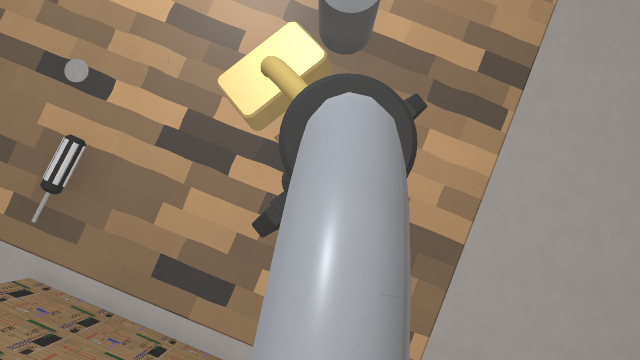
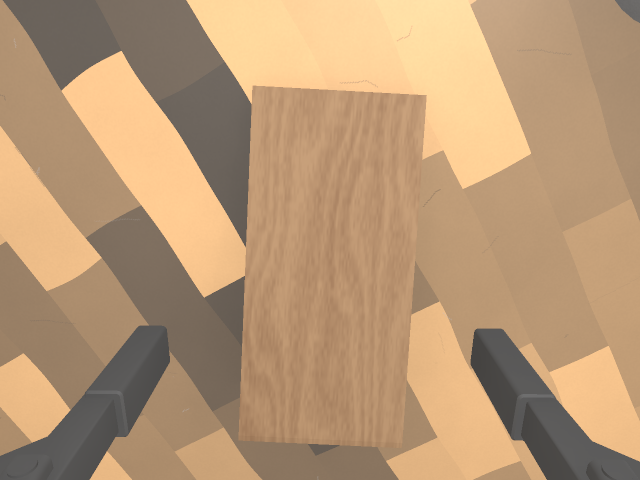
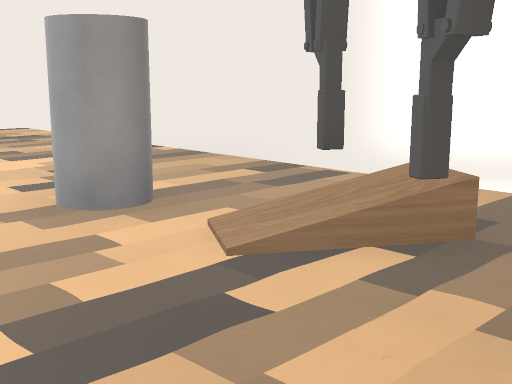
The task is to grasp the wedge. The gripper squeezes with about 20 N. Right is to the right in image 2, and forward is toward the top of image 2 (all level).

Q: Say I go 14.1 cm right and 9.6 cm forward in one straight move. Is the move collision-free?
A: No.
